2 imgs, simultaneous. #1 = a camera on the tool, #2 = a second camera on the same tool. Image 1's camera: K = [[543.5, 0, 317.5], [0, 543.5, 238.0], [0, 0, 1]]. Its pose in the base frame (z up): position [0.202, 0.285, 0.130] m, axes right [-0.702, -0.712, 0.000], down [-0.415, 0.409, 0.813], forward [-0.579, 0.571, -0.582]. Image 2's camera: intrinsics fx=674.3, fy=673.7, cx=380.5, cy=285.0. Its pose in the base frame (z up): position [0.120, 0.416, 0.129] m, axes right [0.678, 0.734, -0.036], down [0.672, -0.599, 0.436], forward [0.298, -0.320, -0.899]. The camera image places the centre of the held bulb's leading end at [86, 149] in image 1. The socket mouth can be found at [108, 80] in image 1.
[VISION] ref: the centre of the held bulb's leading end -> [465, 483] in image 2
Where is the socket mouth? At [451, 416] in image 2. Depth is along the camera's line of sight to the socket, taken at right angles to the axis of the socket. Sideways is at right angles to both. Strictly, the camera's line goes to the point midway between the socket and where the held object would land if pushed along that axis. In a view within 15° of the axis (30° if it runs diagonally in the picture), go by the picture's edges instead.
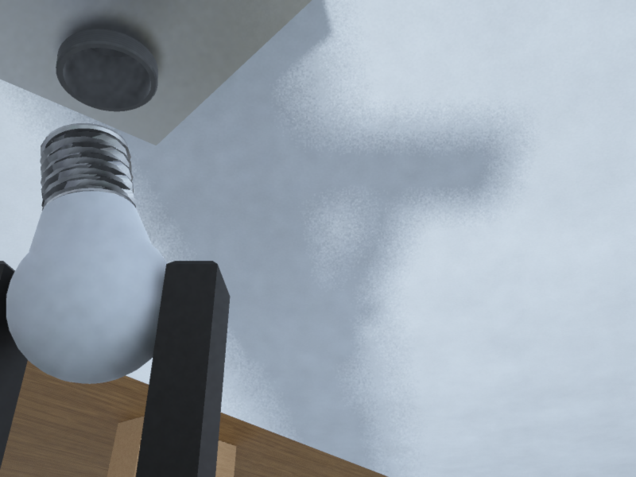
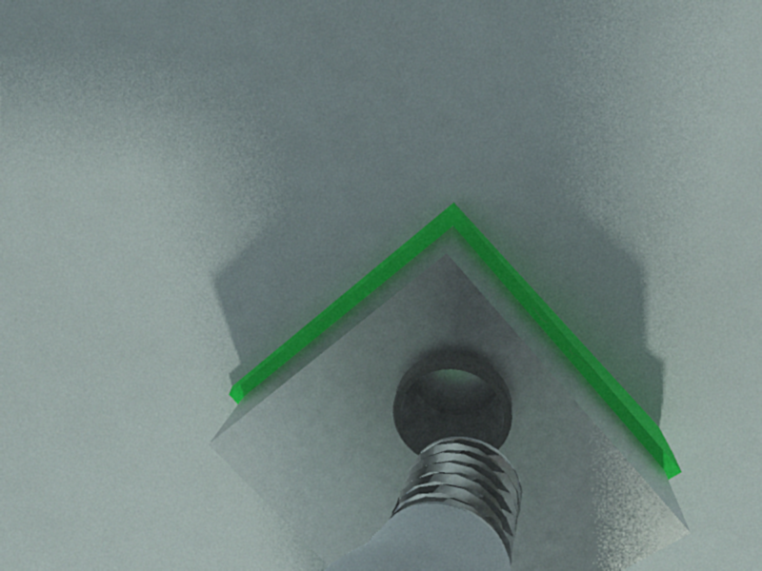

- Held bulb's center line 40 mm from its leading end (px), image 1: [98, 330]
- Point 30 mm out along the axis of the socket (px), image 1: [99, 192]
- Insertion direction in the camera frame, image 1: [-0.12, -0.87, 0.47]
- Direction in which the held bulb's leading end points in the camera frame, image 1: [-0.25, -0.84, 0.47]
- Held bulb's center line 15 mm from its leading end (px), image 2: [445, 550]
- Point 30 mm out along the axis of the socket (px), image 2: [438, 526]
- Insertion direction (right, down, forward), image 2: [0.15, -0.31, 0.94]
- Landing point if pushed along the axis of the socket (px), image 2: [469, 419]
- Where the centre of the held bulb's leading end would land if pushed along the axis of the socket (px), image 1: [93, 80]

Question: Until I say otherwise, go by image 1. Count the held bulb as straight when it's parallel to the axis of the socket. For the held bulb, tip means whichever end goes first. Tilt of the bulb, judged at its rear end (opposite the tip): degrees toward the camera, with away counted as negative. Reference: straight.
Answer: 4°

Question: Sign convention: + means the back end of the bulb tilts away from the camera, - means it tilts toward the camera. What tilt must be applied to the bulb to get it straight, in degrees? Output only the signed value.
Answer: +4

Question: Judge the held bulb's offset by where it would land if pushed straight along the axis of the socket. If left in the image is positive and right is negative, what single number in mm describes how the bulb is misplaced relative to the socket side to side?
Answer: +3.1 mm

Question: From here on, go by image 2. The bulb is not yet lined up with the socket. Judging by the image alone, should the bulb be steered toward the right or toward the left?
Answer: Toward the left

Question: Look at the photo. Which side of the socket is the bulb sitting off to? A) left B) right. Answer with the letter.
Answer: B
